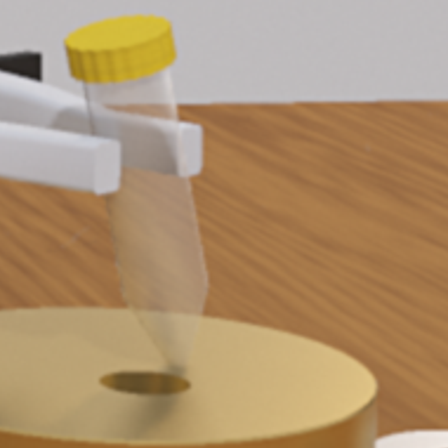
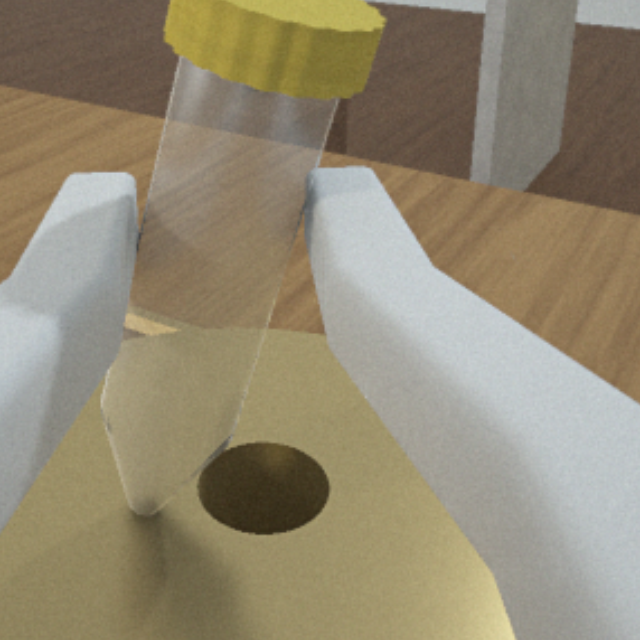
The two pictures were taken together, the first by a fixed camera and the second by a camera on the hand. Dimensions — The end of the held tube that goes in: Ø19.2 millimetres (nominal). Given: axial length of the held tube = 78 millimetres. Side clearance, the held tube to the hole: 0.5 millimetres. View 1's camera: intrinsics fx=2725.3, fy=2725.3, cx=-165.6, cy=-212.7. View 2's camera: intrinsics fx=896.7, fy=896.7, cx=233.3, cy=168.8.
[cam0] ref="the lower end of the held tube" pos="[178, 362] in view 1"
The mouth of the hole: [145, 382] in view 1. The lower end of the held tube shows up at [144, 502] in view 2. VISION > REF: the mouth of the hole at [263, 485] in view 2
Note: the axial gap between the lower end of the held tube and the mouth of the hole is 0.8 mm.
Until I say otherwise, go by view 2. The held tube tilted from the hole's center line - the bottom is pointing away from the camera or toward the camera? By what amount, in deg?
Away, 4.1°
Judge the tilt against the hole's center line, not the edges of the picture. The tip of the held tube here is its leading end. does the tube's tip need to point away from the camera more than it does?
no
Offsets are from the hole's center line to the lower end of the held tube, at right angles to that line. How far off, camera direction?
3 mm too close to the camera.
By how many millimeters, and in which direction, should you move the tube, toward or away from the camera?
3 mm away from the camera
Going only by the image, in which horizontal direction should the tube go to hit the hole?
Rightward
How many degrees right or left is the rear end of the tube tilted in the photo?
14.4° right.
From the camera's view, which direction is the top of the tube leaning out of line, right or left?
Right
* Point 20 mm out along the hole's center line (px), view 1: [147, 292]
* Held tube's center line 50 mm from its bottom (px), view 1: [140, 153]
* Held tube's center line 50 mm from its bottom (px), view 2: [223, 211]
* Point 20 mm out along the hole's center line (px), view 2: [263, 374]
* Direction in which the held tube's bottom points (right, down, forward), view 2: [-0.24, 0.88, 0.41]
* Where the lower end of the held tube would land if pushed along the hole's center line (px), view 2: [144, 507]
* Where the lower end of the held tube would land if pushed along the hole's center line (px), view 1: [178, 365]
